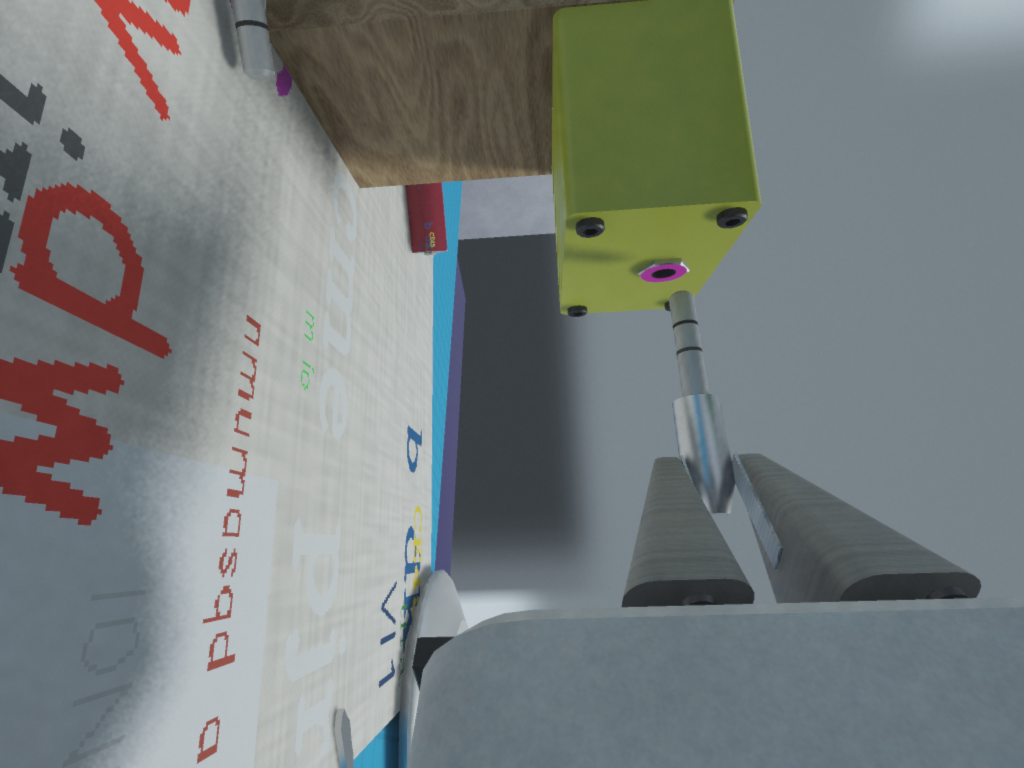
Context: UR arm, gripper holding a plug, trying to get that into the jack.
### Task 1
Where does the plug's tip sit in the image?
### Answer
[680, 294]

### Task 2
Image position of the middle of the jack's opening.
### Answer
[663, 273]

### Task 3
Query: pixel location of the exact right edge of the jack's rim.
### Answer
[676, 271]

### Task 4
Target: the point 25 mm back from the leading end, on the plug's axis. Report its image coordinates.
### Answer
[693, 382]

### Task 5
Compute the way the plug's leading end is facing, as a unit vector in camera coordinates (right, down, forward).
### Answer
[-0.03, -0.94, 0.34]

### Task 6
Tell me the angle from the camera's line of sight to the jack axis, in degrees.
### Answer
68.5

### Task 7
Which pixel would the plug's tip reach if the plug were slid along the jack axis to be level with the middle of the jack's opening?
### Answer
[677, 267]

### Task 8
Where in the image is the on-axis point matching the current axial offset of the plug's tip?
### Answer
[666, 299]

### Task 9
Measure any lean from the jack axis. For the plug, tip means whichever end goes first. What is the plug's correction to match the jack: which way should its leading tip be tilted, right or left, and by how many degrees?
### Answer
Right, 1.8 degrees

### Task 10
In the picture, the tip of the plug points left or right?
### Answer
left

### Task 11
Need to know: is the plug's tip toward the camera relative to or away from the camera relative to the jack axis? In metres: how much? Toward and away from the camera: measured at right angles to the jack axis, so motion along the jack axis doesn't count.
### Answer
0.0027 m toward

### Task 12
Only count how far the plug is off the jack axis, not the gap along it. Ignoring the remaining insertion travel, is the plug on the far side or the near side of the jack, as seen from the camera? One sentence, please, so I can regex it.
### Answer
It is on the near side.

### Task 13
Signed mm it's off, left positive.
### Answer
-3.8 mm

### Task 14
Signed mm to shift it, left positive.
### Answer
3.8 mm

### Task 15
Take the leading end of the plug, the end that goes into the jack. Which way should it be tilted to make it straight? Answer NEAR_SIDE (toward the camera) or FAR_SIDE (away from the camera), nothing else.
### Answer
NEAR_SIDE

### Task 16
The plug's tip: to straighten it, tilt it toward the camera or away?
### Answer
Toward, by 8.2°.

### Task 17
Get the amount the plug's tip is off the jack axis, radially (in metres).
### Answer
0.0047

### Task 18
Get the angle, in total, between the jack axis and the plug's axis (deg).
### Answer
8.4
